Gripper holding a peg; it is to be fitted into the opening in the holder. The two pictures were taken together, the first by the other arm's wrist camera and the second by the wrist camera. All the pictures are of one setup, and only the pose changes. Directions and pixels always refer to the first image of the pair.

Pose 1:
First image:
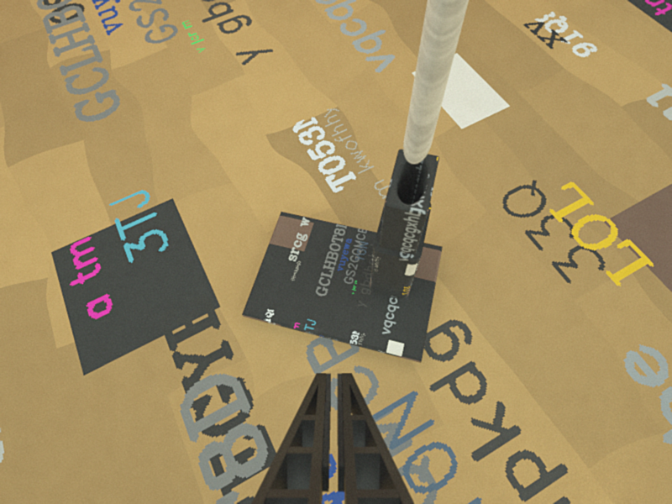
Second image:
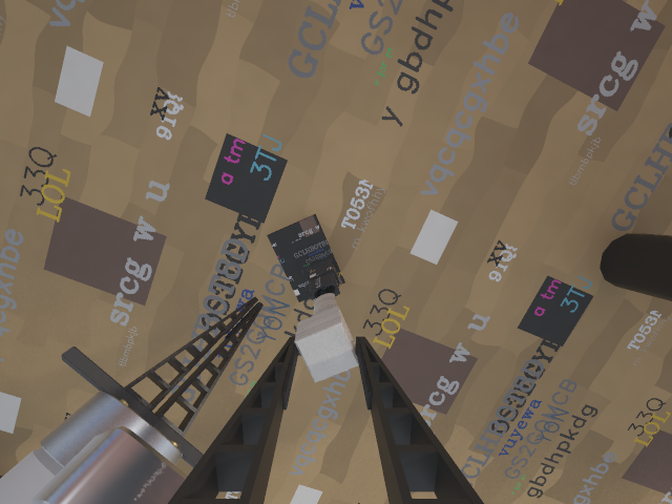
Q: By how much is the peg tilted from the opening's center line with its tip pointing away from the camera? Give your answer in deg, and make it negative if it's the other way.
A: 0
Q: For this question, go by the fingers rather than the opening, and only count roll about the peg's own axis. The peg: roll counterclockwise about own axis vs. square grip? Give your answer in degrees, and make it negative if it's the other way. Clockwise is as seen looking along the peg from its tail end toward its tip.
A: 23
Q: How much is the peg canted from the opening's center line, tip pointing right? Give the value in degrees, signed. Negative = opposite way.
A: 0
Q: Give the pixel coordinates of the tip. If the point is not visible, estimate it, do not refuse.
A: [418, 139]
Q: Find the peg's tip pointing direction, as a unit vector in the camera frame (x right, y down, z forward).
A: [0.03, 0.44, 0.90]

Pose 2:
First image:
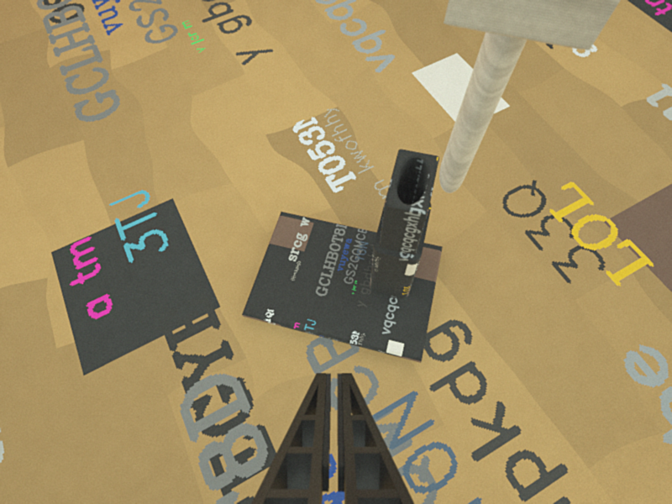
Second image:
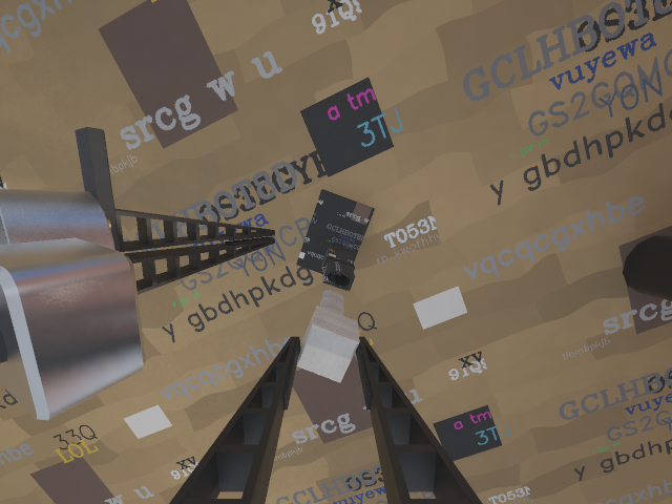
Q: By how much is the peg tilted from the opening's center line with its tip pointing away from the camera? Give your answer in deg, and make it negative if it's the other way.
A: 2
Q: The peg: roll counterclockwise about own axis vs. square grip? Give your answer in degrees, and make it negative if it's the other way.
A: -22
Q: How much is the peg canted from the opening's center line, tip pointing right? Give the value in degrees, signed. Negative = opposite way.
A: -1
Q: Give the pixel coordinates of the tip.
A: [453, 169]
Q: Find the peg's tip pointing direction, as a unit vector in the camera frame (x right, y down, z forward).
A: [0.03, 0.40, 0.92]
